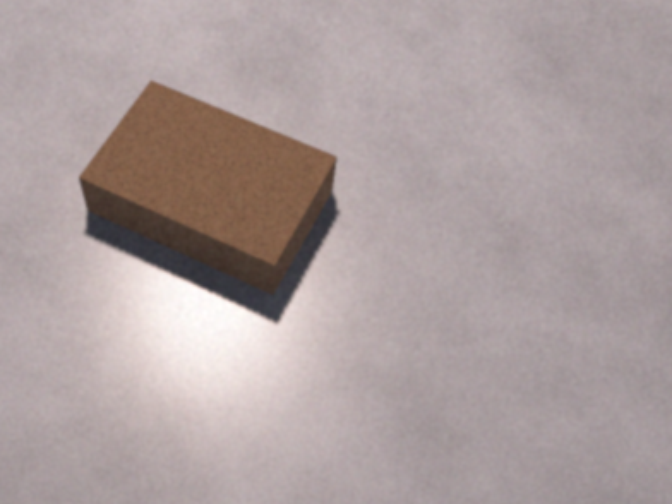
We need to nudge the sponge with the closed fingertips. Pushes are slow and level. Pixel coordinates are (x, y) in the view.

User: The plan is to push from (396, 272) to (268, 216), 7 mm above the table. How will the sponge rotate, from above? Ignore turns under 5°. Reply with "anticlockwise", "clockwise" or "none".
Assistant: none
